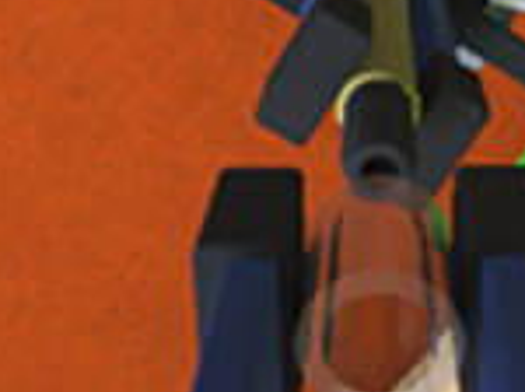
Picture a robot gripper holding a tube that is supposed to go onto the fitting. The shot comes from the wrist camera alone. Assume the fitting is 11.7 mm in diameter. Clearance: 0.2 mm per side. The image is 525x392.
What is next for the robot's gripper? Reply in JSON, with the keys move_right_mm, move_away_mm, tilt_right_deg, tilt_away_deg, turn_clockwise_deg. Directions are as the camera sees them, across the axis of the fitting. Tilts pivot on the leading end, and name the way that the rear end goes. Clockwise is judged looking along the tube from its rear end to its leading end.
{"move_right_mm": 0.1, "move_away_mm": 0.0, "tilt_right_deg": 0, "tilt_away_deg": 0, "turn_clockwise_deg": 0}

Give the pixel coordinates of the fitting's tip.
(378, 173)

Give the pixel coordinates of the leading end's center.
(378, 239)

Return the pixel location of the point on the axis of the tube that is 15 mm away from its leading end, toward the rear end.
(379, 294)

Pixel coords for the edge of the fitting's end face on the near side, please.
(378, 144)

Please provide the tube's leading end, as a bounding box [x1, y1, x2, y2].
[309, 174, 448, 301]

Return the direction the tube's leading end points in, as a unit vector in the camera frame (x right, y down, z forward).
[0.01, -0.34, 0.94]

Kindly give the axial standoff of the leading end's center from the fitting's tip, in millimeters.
22

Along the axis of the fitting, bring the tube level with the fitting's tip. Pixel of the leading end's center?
(378, 173)
